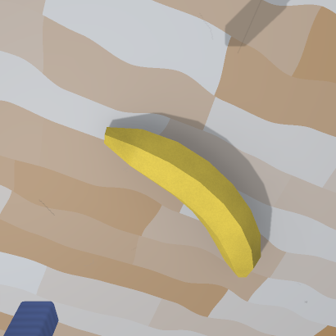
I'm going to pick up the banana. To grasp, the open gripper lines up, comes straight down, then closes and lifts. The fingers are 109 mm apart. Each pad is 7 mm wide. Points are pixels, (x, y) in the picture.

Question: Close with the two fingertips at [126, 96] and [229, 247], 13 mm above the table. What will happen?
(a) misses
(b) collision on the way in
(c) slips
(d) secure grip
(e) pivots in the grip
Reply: b
